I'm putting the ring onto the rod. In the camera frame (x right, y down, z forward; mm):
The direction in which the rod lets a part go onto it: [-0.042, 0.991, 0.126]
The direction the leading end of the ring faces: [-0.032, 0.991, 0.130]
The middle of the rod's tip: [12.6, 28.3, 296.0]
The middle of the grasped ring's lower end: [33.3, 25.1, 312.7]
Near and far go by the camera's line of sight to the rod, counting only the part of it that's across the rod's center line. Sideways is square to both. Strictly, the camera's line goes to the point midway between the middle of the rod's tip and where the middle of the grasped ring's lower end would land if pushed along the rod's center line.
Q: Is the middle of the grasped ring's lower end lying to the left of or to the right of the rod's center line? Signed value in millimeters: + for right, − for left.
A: 19.2

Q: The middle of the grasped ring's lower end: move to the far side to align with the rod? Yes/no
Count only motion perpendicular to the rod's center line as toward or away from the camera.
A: No

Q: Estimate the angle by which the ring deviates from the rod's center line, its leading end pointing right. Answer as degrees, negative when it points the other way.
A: 0.6
